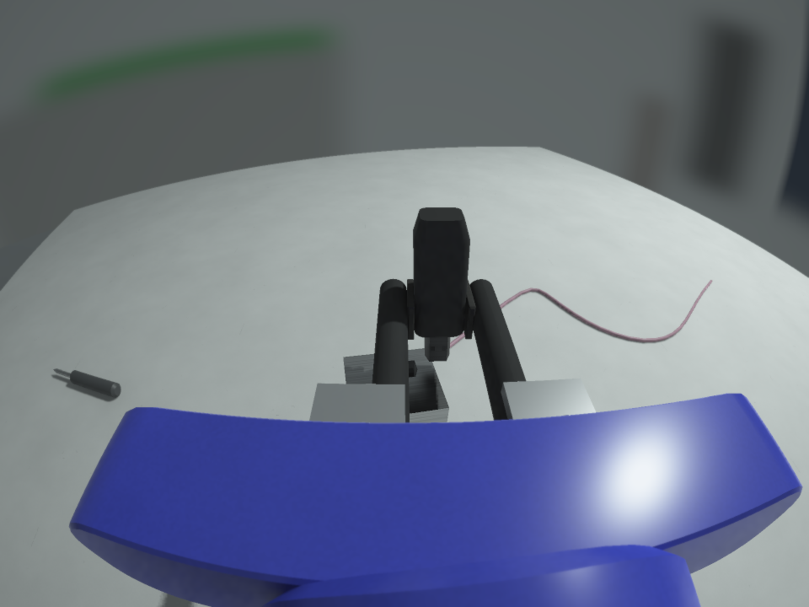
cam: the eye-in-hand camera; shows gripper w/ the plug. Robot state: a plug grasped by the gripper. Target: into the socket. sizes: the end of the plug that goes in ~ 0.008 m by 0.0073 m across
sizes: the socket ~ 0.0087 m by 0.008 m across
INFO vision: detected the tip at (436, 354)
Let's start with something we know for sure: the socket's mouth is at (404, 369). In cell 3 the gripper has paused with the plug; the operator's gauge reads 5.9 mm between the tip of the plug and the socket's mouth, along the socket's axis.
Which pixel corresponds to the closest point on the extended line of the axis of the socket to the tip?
(404, 356)
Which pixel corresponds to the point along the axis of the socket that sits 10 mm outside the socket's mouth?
(404, 346)
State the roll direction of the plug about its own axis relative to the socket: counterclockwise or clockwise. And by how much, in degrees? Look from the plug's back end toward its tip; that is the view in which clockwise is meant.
11 degrees clockwise
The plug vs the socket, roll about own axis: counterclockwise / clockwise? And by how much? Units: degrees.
11 degrees clockwise
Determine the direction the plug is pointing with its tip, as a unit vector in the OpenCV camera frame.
[0.02, 0.83, 0.56]
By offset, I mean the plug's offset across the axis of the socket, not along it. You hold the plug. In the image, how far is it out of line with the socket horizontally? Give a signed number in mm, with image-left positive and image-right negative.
-10.5 mm
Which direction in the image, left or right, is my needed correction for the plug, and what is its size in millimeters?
Left, 10.5 mm
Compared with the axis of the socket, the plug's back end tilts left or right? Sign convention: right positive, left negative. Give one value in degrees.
-2
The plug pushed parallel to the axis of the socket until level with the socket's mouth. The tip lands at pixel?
(435, 367)
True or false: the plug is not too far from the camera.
False
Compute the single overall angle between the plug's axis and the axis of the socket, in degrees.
2
